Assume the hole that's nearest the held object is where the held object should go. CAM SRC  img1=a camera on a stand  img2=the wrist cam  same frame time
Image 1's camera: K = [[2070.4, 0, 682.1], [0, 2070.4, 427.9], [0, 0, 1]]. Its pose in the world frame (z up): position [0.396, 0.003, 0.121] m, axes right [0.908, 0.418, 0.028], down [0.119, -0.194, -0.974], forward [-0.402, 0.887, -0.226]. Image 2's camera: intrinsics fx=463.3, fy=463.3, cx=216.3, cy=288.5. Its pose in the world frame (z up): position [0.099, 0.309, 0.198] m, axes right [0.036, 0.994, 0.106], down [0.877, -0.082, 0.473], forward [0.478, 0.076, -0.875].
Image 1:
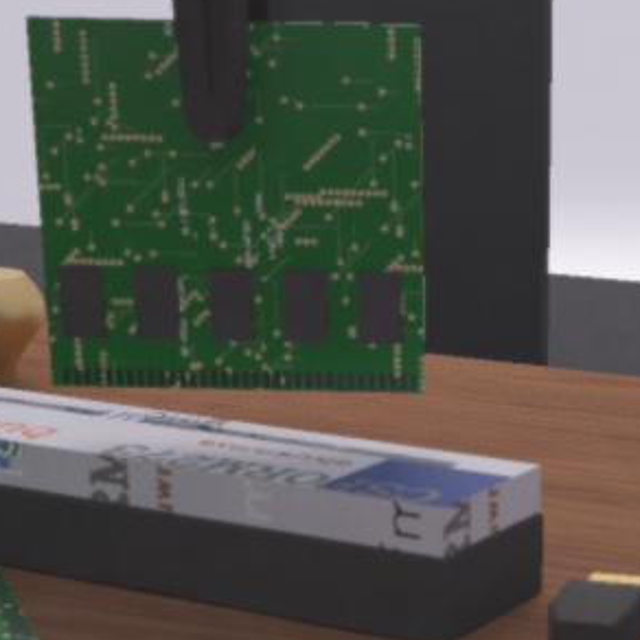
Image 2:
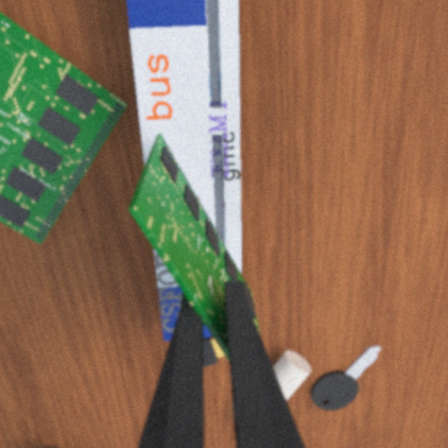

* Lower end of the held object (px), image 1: (239, 389)
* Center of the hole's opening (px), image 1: (291, 441)
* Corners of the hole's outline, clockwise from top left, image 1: (133, 420), (145, 417), (459, 462), (449, 467)
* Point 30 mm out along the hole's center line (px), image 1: (288, 288)
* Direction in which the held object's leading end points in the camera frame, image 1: [-0.03, 0.95, 0.31]
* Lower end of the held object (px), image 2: (208, 221)
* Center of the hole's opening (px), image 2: (220, 230)
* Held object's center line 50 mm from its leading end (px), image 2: (211, 290)
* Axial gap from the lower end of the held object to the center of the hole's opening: 10 mm
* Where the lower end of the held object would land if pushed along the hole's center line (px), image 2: (206, 211)
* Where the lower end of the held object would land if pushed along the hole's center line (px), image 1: (240, 441)

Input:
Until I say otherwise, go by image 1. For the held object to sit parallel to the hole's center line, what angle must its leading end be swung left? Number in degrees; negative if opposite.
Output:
1

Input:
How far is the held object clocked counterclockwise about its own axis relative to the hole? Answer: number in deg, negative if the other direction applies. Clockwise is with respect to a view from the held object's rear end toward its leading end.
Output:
26

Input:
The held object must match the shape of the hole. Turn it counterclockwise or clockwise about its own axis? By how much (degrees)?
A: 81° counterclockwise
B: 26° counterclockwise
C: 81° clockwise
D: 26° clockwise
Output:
D

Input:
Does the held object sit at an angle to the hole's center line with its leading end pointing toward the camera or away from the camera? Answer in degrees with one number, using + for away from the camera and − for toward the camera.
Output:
5

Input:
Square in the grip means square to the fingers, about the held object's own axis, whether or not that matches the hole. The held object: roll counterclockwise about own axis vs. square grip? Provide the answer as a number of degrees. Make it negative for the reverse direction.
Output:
26

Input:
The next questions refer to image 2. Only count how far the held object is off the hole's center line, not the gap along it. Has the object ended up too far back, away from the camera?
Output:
No

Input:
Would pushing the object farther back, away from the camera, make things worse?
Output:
No
